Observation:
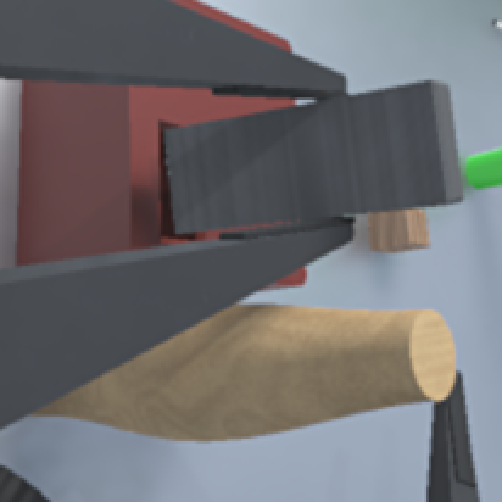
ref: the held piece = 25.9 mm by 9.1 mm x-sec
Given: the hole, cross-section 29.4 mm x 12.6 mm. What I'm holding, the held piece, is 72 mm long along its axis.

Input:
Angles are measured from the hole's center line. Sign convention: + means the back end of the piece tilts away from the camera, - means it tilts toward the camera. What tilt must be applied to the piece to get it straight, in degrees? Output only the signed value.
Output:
-7.1
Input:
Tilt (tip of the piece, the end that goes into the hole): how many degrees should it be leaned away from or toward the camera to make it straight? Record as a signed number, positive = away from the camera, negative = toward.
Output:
7.1°
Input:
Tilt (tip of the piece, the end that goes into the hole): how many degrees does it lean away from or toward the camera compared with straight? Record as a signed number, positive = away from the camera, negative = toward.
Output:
-7.1°
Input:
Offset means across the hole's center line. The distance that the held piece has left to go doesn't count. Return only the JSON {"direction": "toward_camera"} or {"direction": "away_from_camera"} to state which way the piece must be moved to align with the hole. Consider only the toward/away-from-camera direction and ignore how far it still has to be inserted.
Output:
{"direction": "away_from_camera"}
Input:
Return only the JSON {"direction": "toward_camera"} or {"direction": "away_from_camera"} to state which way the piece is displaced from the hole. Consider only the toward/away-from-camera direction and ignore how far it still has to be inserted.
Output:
{"direction": "toward_camera"}
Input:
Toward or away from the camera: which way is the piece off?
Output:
Toward the camera
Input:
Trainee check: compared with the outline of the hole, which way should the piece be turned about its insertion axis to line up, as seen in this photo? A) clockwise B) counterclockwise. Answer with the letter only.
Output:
A
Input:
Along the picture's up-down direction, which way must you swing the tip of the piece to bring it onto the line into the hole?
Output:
Downward
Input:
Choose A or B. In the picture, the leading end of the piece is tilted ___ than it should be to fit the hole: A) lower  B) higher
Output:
B
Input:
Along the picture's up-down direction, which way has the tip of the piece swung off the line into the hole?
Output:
Upward
